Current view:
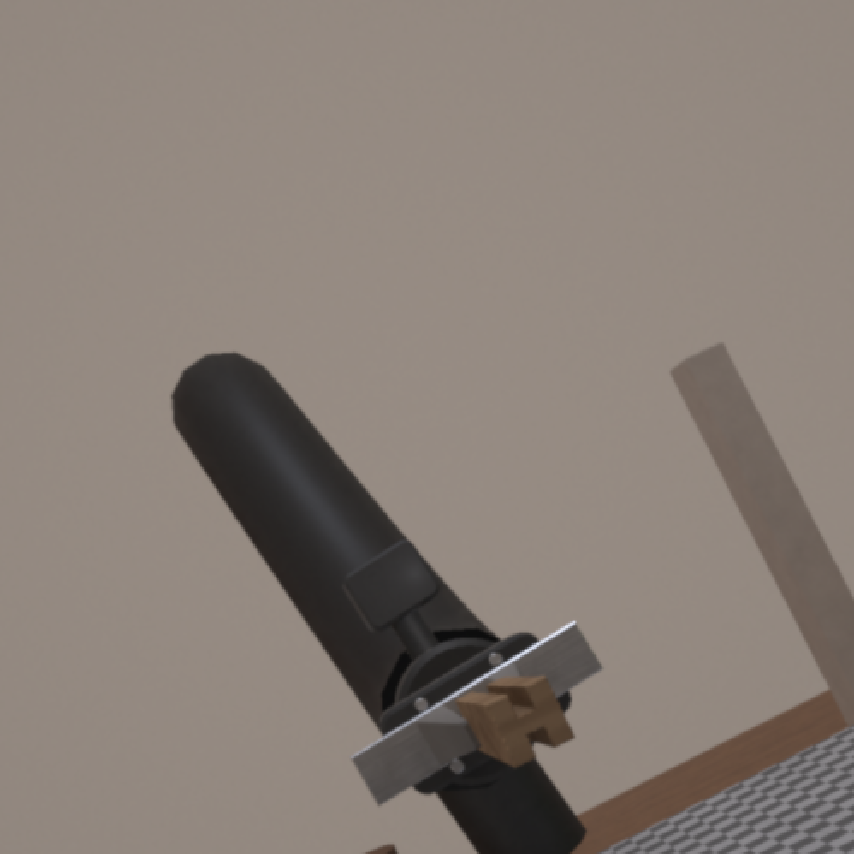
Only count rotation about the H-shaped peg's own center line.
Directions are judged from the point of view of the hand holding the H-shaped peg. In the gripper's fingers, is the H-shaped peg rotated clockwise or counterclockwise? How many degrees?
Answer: 5° counterclockwise
